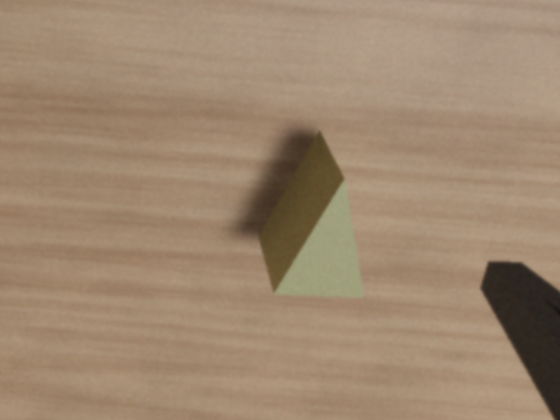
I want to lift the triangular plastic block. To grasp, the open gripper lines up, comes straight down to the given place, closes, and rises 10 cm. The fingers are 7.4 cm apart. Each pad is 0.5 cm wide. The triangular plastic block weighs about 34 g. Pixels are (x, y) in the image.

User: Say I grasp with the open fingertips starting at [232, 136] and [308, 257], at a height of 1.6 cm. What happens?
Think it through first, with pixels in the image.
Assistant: Way in: a finger hits the triangular plastic block at [313, 290].
Answer: A finger hits the triangular plastic block on the way in.
